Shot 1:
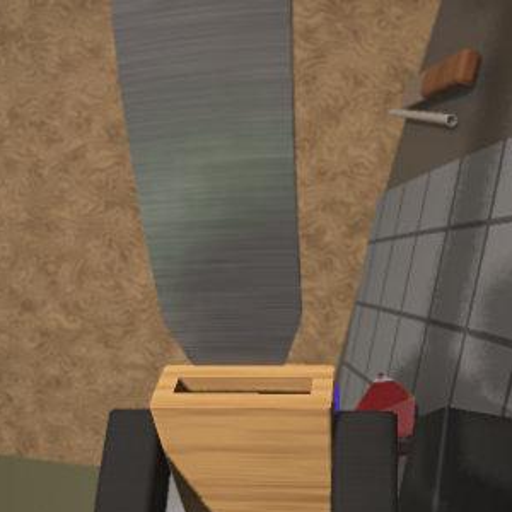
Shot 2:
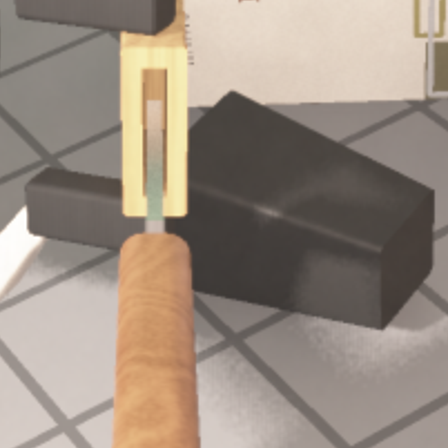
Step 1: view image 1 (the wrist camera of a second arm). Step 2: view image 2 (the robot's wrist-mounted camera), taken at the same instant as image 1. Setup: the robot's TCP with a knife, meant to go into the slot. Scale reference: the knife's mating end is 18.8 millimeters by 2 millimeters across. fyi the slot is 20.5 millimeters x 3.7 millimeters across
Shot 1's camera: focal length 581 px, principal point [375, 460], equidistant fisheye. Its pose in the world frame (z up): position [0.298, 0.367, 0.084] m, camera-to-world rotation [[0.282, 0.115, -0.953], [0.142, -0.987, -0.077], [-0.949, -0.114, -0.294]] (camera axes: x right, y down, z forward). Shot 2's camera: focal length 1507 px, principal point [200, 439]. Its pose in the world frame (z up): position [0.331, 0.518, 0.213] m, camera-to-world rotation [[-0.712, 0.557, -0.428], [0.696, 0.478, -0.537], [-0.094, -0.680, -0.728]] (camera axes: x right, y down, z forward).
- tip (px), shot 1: [238, 363]
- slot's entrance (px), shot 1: [242, 385]
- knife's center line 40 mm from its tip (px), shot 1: [204, 75]
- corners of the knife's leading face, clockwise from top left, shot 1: [195, 361], [284, 361], [284, 366], [193, 366]
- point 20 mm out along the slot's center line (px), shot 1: [224, 264]
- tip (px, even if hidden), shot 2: [154, 143]
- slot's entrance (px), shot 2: [154, 134]
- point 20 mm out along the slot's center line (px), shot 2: [154, 184]
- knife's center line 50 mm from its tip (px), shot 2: [155, 290]
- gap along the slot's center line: 0.40 cm
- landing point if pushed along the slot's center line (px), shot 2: [154, 134]
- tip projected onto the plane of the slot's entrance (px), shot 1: [242, 385]
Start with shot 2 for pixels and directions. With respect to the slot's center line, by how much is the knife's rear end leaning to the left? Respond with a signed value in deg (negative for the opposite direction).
0
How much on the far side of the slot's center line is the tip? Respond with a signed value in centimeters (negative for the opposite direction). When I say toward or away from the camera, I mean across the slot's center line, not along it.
0.00
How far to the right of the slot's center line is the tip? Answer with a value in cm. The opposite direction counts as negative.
0.00
